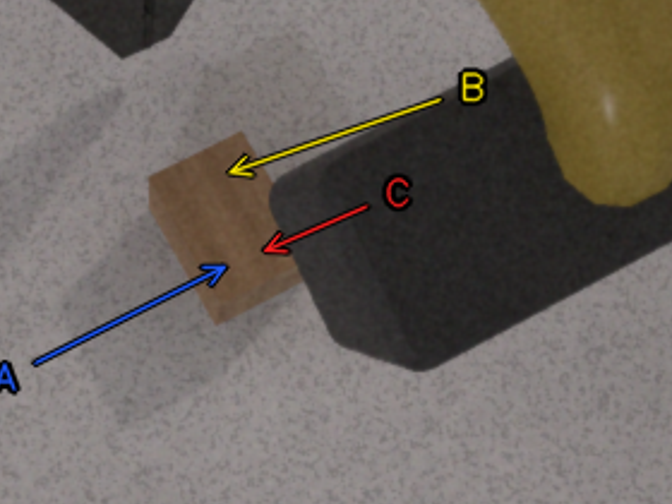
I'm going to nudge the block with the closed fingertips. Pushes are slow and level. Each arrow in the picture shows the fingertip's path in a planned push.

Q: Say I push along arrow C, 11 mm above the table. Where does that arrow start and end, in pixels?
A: From [366, 206] to [266, 250]

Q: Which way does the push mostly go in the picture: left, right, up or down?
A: left

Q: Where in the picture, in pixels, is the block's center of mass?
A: [228, 230]

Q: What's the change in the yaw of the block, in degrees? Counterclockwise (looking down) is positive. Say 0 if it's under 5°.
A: -32
